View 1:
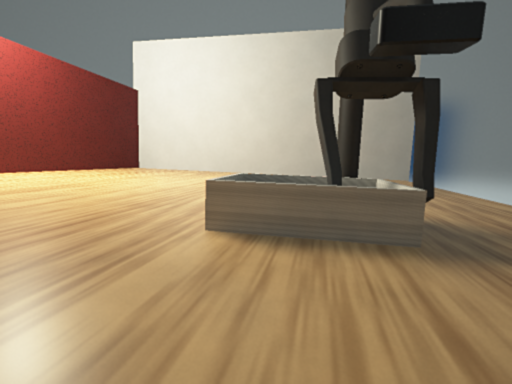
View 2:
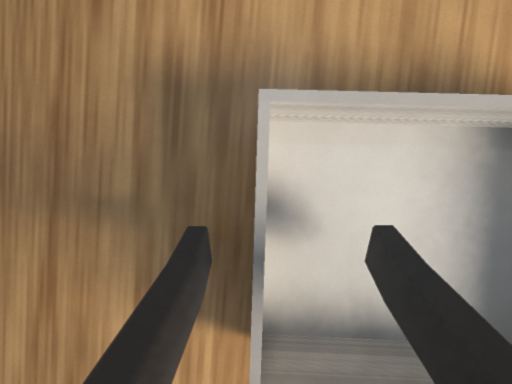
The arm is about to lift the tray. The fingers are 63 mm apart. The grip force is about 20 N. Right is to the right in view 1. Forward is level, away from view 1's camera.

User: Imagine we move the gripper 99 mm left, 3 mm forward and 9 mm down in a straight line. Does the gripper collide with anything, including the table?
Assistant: Yes.
